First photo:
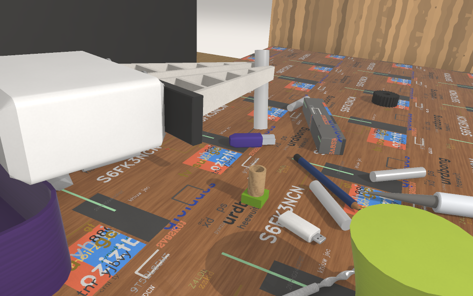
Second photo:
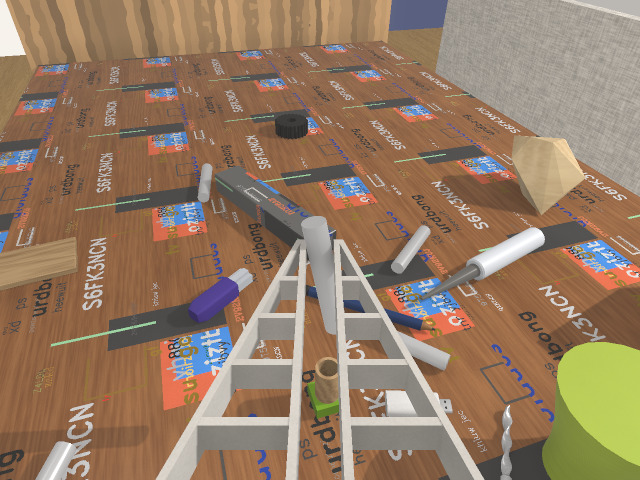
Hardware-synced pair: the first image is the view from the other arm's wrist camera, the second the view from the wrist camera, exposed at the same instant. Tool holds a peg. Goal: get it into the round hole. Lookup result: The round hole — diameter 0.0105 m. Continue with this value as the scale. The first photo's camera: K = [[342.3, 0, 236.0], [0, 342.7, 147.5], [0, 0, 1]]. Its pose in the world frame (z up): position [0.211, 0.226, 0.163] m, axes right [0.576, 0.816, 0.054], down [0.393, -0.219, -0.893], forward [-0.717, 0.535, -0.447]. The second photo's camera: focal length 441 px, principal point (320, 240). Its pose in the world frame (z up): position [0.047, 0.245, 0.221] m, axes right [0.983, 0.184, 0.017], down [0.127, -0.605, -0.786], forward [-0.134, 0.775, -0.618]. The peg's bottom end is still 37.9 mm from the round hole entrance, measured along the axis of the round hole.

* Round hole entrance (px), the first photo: (257, 168)
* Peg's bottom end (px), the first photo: (260, 128)
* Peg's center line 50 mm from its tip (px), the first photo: (261, 59)
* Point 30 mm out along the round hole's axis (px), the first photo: (260, 135)
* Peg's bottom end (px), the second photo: (336, 326)
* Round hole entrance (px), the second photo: (328, 367)
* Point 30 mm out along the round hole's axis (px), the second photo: (330, 330)
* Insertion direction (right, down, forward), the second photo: [-0.02, 0.79, 0.62]
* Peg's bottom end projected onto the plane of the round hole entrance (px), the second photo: (333, 375)
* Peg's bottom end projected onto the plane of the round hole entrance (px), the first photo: (256, 171)

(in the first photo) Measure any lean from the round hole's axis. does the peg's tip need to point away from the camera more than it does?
yes

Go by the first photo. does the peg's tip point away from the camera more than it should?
no

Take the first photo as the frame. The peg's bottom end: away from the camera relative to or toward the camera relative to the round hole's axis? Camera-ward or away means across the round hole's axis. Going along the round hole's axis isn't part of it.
Toward

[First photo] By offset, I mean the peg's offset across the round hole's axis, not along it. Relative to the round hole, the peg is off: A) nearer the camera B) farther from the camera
A

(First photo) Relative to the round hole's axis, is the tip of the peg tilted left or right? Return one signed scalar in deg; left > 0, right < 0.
-4

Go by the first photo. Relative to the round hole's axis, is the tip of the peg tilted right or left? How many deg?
Right, 4°

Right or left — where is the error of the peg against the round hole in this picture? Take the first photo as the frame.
Left

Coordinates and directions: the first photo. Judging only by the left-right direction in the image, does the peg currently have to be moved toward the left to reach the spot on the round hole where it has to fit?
No

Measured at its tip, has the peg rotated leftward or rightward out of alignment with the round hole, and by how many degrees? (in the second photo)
Rightward, 12°
